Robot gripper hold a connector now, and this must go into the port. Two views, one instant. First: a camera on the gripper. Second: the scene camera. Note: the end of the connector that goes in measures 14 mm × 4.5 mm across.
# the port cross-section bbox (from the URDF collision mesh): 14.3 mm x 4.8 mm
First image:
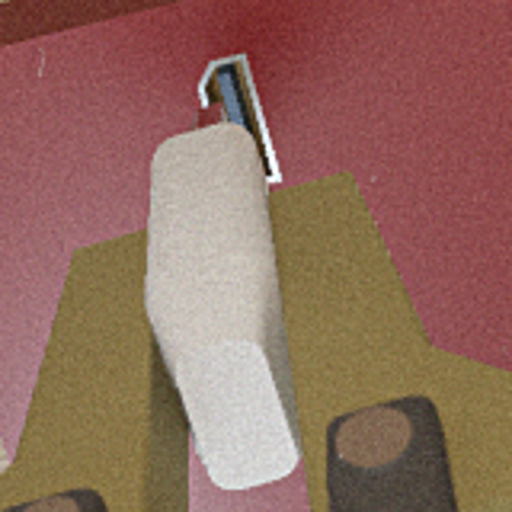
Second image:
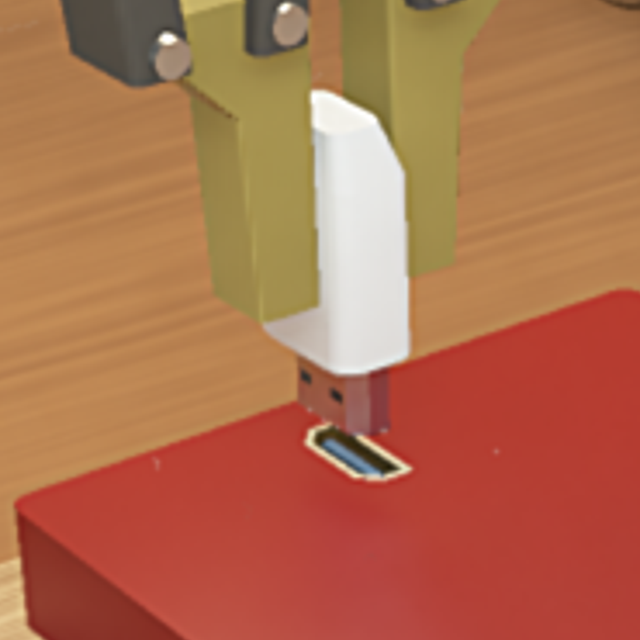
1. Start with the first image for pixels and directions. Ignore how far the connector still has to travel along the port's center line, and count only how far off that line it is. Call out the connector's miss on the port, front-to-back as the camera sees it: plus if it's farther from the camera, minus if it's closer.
+1.7 mm
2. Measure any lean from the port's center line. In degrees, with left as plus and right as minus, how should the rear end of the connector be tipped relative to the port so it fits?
+2°
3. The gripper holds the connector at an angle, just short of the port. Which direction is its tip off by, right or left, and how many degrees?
Left, 2 degrees
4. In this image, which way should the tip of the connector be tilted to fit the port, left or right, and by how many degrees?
Right, 2 degrees
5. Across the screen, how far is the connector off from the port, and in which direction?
1.8 mm to the left
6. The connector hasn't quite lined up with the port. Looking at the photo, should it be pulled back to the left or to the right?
It should be pulled back to the right.
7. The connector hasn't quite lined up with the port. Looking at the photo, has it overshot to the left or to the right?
It has overshot to the left.
